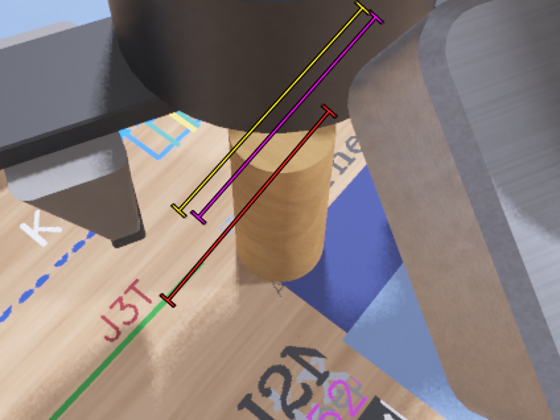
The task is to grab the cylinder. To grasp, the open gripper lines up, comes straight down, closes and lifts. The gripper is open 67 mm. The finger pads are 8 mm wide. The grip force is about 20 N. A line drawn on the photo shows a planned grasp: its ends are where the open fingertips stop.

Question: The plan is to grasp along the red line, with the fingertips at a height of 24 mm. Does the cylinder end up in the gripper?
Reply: Yes.
